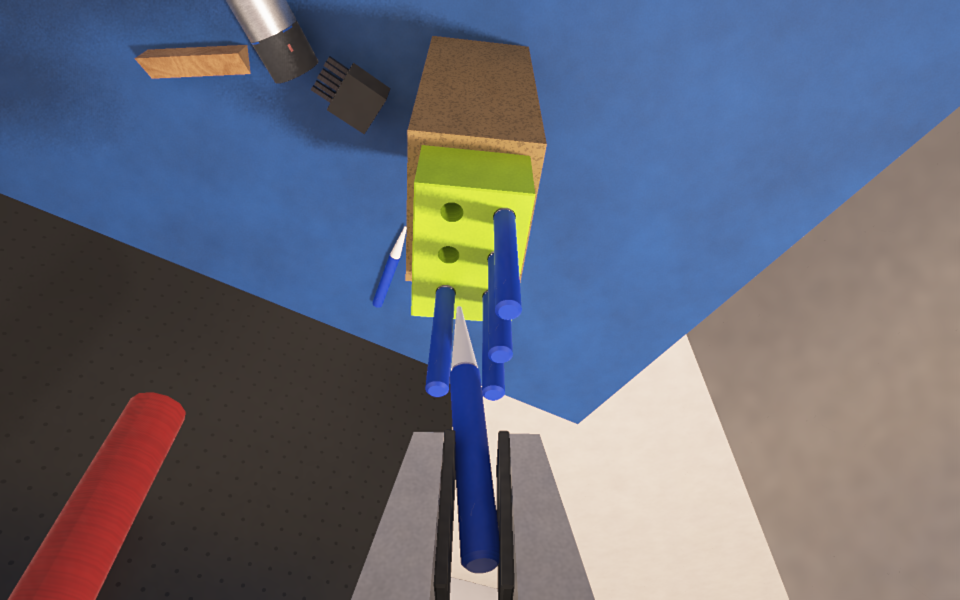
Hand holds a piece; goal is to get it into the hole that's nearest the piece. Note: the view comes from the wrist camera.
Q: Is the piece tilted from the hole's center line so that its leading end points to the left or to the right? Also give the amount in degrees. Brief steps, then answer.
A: Leading end at (459, 308)
50 mm back along its center line: (471, 448)
If it were straight, that would be at (450, 456)
The difference has a component of 20.2 px to the right
At about 4.48 px/mm, that's 20.2 / 4.48 = 4.5 mm
Its back end leans asin(4.5 / 50) = 5° that way, so its leading end points to the left
Answer: 5° left
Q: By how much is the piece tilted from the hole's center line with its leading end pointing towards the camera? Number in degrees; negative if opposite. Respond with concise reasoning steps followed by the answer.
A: If it were straight, the piece would be seen about 42° from end-on
It's seen about 39° from end-on
Its back end leans 42 - 39 = 3° nearer to the camera, so its leading end points further from the camera
Answer: -3
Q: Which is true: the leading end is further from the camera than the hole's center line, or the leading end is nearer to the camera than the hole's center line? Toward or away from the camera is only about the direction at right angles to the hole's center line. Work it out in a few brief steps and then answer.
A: Leading end at (459, 308), hole at (451, 212)
Gap along the axis ≈ 46.6 mm
Pushed straight in, it lands at (464, 221)
Its miss has a component of 7.7 px further from the camera
Scale that way ≈ 2.4 px/mm
Offset = 7.7 / 2.4 = 3.2 mm
Answer: Further
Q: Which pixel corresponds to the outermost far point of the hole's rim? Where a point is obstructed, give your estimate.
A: (451, 222)
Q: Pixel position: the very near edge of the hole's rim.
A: (452, 202)
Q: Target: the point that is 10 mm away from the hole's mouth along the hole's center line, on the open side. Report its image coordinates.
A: (450, 228)
